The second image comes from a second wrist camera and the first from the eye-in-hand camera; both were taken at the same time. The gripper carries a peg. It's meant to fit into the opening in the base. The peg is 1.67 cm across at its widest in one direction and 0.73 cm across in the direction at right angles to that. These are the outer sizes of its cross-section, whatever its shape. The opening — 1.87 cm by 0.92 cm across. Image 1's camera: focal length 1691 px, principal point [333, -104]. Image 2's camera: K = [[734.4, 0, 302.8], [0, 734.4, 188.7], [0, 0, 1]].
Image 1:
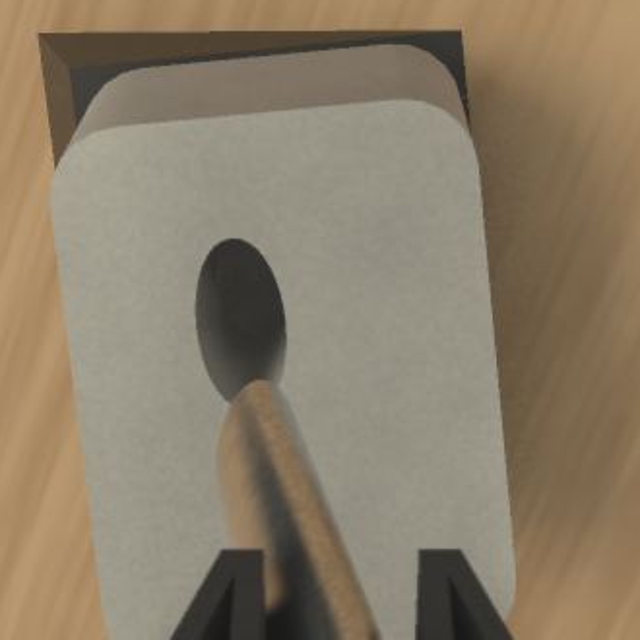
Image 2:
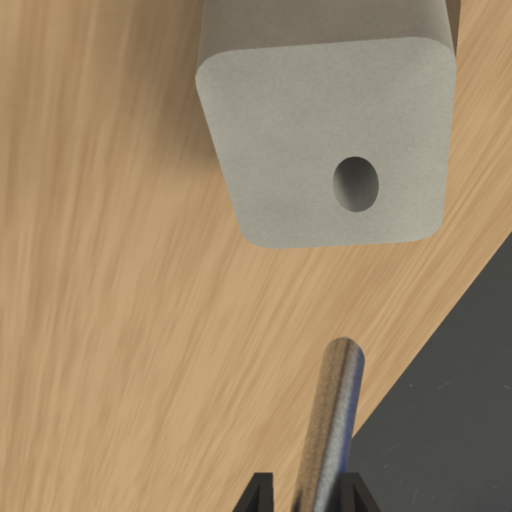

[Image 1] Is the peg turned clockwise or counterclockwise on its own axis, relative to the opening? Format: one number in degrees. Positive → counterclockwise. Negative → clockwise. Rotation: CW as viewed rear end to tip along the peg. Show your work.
Across its tip, its midline runs from [220, 476] to [295, 468]
Matched to the opening, that would run from [220, 479] to [295, 464]
So it's rolled about 6° clockwise
Answer: -6
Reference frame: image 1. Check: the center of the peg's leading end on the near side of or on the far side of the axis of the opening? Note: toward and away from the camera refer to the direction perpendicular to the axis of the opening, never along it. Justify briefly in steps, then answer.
Image 1: tip at [258, 472], opening at [241, 325]
Image 2: tip at [344, 358], opening at [355, 185]
Let g be the gap along the axis, d the offset away from image 1's camera, and s the offset to the right in image 1
s ≈ 3.1 mm
In image 1 it looks 11.3 mm out along the axis: 0.39 g + 0.92 d - 0.02 s = 11.3
In image 2 it looks 29.7 mm out along the axis: 0.8 g - 0.59 d - 0.12 s = 29.7
Solving: g = 35.6 mm, d = -2.7 mm
Answer: Near side
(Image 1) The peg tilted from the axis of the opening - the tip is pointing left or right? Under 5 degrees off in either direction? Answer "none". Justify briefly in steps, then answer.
Tip at [258, 472]
20 mm back along its center line: [306, 617]
If it were straight, that would be at [245, 610]
The difference has a component of 61.0 px right
At about 14.28 px/mm, that's 61.0 / 14.28 = 4.3 mm
Its rear end leans asin(4.3 / 20) = 12° that way, so its tip points left
Answer: Left
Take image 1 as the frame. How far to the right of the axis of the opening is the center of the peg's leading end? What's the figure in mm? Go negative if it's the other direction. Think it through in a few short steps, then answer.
Tip at [258, 472], opening at [241, 325]
Gap along the axis ≈ 35.7 mm
Pushed straight in, it lands at [273, 304]
Its miss has a component of 30.4 px right
Scale that way ≈ 9.76 px/mm
Offset = 30.4 / 9.76 = 3.1 mm
Answer: 3.1
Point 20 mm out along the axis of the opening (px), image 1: [229, 411]
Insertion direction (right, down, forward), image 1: [0.00, -0.14, 0.99]
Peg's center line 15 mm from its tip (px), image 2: [327, 442]
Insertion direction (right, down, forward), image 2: [0.00, -0.80, 0.60]
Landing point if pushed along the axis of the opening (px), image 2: [338, 192]
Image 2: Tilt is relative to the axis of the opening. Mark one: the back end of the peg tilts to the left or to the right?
left
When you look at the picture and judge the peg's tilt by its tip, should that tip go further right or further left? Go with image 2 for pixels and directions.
The tip should go further left.
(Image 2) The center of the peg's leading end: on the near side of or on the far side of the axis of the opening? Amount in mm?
Far side, 1.9 mm
